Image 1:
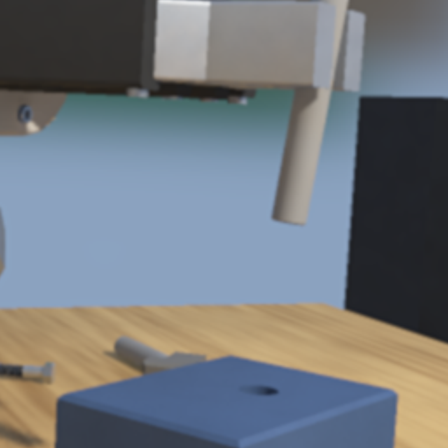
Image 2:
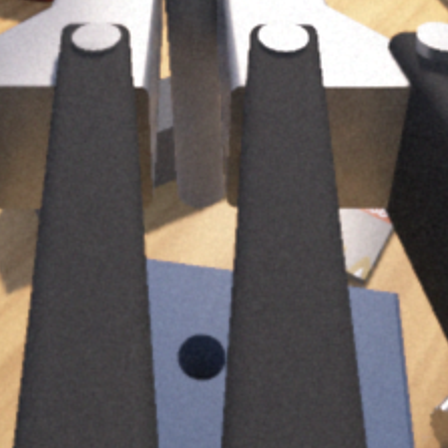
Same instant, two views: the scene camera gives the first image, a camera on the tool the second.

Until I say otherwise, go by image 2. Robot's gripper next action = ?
Swing the gripped peg's rear end 3° to the right and 6° nearer to the camera, pivoting on its tip. Shift the gripped peg 4.1 mm nearer to the camera. Then guide it straight in.
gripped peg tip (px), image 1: [288, 222]
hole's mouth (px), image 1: [258, 390]
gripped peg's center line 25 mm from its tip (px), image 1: [310, 103]
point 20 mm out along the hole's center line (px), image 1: [264, 298]
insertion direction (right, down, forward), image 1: [-0.05, 0.99, 0.12]
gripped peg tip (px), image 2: [201, 193]
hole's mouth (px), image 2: [201, 356]
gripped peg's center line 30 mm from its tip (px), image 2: [192, 26]
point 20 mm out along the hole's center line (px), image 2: [202, 283]
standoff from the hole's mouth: 36.5 mm
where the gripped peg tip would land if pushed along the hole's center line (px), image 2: [199, 335]
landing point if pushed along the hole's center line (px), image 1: [276, 393]
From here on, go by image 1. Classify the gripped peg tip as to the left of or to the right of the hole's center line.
right
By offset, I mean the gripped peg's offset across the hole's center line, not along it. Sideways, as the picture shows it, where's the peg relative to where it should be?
Too far right
